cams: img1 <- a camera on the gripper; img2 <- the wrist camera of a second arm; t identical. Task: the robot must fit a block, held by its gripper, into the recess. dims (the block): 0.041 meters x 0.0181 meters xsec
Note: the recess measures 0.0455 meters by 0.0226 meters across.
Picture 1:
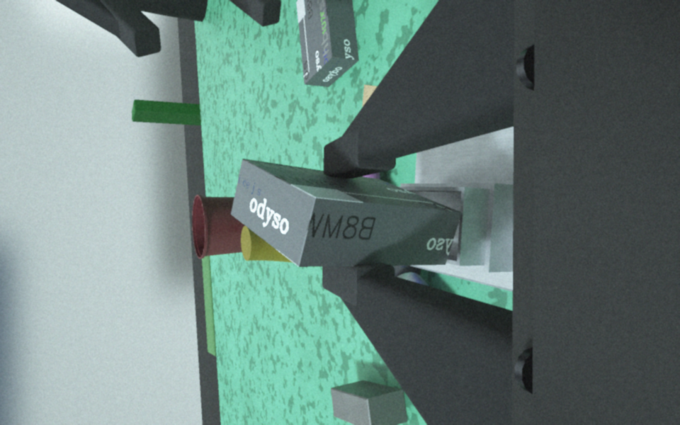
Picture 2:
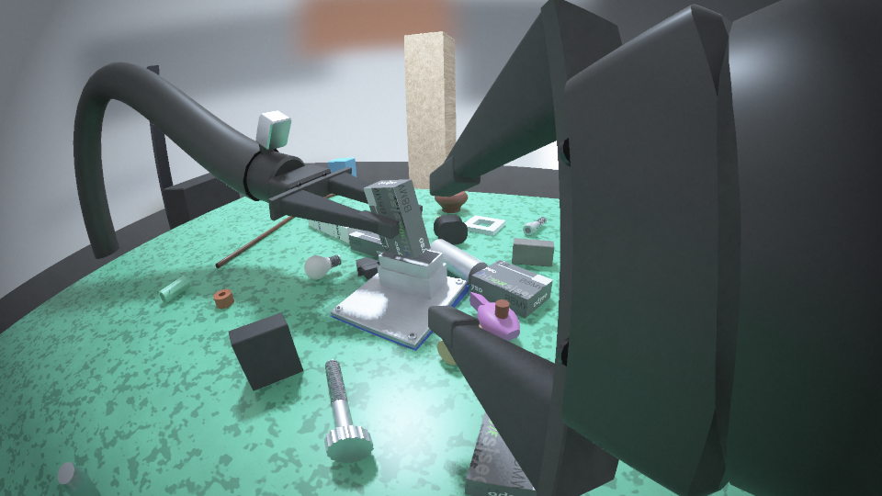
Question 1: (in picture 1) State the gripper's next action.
Tilt the block's rear end 11° away from the camera, pivoting on its leading end. Twist it 15° counterclockwise, as seen from its rear end. Move the block 2.3 mm away from the camera. Then push it straight in.
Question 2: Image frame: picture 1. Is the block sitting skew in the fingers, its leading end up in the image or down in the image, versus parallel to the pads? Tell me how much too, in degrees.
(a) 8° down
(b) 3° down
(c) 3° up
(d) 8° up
b
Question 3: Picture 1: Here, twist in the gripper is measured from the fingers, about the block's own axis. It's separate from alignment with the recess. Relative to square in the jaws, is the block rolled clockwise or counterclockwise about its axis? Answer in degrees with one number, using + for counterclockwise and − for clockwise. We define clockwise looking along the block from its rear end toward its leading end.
-18
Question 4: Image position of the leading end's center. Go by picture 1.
[409, 218]
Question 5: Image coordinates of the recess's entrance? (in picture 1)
[415, 221]
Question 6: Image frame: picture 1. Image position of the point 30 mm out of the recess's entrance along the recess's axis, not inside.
[343, 218]
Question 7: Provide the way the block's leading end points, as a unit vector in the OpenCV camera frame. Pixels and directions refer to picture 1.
[0.77, 0.06, 0.63]
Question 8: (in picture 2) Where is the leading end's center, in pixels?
[406, 249]
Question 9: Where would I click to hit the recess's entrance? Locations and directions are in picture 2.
[410, 254]
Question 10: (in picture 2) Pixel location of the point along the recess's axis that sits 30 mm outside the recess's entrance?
[406, 221]
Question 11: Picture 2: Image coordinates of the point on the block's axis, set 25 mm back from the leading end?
[398, 222]
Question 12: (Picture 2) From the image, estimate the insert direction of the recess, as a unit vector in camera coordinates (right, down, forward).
[0.05, 0.88, 0.47]
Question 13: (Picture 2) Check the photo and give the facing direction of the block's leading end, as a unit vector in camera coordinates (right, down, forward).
[0.24, 0.88, 0.40]
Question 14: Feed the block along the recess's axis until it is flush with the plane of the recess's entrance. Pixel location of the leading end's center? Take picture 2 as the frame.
[407, 254]
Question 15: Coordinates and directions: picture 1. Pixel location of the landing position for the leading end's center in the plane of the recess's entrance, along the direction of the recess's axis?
[419, 218]
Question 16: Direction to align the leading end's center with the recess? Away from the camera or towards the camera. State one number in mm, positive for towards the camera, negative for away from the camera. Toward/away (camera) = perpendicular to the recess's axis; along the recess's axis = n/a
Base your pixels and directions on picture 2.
0.4
